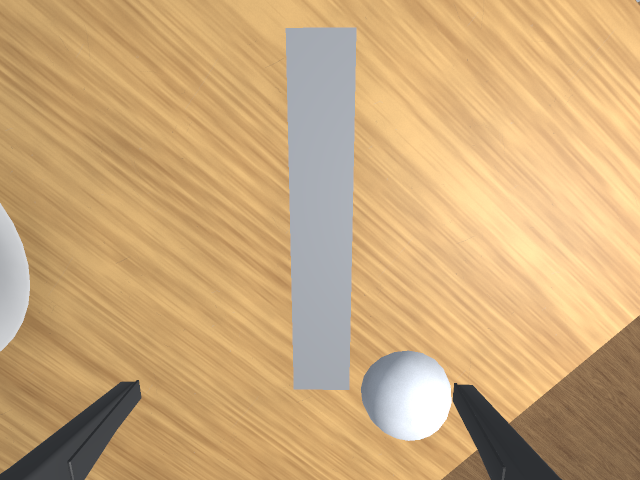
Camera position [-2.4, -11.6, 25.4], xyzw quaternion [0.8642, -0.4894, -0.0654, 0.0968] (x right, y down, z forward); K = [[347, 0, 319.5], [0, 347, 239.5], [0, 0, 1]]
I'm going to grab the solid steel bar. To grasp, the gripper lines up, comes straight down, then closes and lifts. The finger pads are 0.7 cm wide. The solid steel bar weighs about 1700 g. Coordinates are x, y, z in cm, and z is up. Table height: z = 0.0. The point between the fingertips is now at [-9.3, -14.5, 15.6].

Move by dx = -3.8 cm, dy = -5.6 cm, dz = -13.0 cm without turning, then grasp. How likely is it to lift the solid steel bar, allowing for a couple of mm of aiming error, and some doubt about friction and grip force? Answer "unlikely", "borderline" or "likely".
unlikely
